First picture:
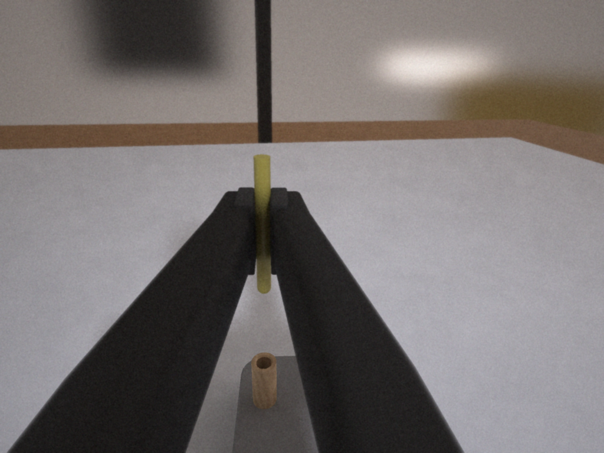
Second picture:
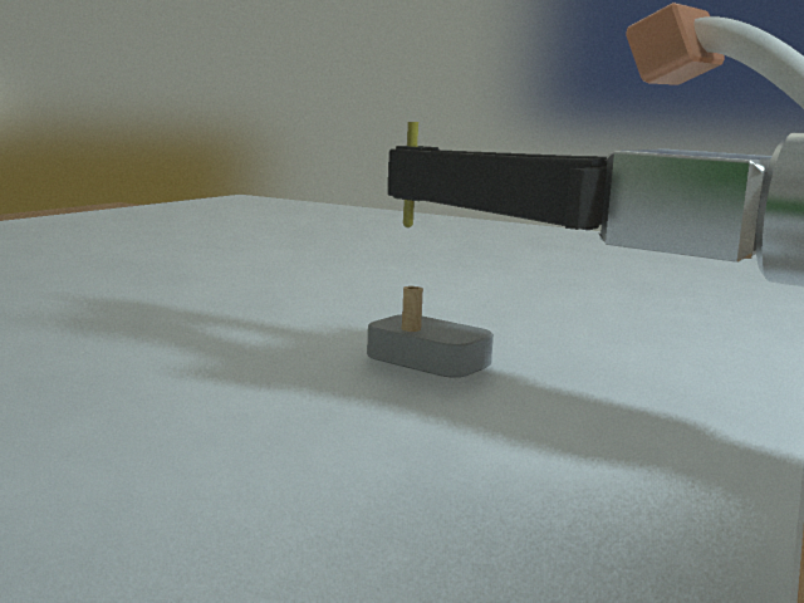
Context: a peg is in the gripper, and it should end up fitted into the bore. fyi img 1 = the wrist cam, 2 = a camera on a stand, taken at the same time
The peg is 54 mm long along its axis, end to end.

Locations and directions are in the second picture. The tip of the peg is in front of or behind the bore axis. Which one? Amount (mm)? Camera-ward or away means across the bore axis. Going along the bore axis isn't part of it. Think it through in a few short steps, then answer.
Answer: The second picture: tip at (407, 227), bore at (413, 288)
The first picture: tip at (264, 292), bore at (263, 361)
Let g be the gap along the axis, d the offset away from the second picture's camera, and s the offset to the right in the second picture
s ≈ -4.4 mm
In the second picture it looks 30.9 mm out along the axis: 0.98 g + 0.2 d = 30.9
In the first picture it looks 0.8 mm across the axis (right is positive): 0.85 d + 0.52 s = 0.8
Solving: g = 30.8 mm, d = 3.6 mm
Answer: behind, 3.6 mm
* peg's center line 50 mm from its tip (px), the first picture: (262, 167)
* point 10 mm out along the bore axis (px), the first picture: (263, 343)
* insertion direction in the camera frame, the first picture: [-0.03, 0.90, 0.44]
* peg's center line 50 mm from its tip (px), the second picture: (412, 129)
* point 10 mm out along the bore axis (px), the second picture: (414, 269)
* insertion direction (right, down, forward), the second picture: [-0.05, 0.98, 0.22]
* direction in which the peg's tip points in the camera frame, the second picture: [-0.05, 0.98, 0.21]
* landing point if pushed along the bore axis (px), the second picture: (405, 286)
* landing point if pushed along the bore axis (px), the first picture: (265, 351)
